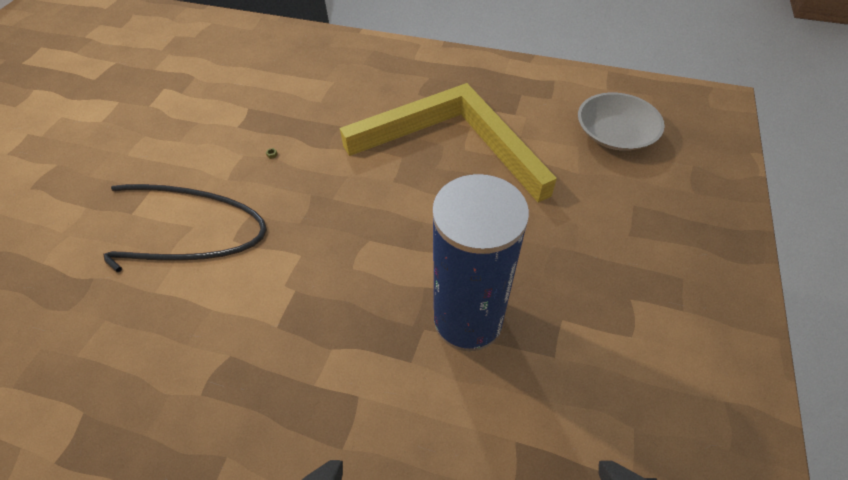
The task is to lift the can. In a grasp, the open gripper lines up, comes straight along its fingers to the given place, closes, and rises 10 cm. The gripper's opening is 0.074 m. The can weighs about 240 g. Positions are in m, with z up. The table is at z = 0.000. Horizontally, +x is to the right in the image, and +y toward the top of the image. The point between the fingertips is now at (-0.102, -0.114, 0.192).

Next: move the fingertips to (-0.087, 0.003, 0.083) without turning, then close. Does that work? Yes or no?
No

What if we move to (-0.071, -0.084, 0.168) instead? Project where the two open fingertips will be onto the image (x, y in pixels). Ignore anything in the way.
(444, 390) and (647, 389)

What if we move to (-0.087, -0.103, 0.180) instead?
(397, 436) and (628, 437)

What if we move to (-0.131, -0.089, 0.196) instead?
(258, 378) and (492, 378)

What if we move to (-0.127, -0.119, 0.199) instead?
(246, 479) and (515, 479)
